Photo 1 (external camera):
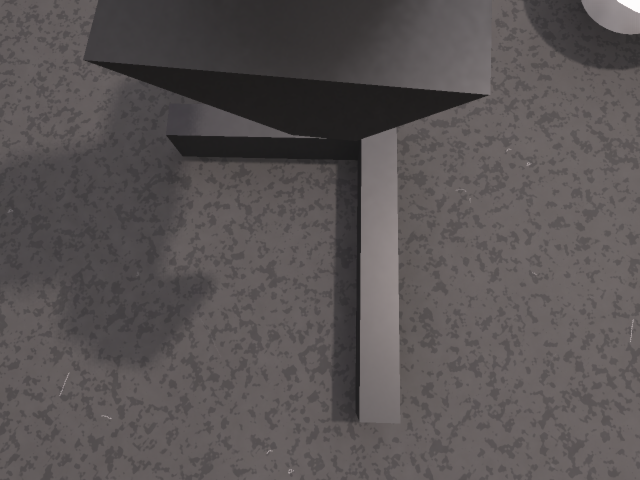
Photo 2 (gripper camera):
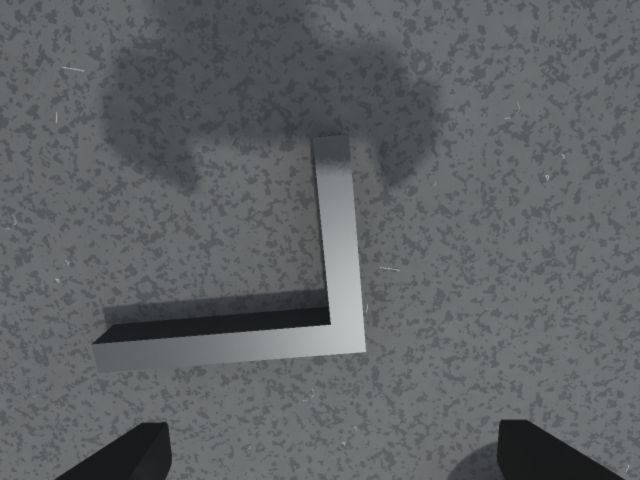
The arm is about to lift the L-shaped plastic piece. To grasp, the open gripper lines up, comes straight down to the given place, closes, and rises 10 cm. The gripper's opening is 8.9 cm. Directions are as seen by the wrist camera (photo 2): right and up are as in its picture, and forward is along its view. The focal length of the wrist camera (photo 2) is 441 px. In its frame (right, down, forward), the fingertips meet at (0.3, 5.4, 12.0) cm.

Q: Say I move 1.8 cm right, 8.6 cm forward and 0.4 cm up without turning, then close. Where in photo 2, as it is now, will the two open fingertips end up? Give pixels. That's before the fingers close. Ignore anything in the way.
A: (272, 348) and (462, 346)

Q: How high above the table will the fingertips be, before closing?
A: 4.0 cm

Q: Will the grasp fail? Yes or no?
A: Yes

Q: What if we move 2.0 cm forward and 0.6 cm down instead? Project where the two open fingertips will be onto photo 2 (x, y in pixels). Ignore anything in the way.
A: (192, 430) and (471, 428)

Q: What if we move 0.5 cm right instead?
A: (189, 441) and (517, 439)

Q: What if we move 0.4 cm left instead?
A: (157, 441) and (484, 439)
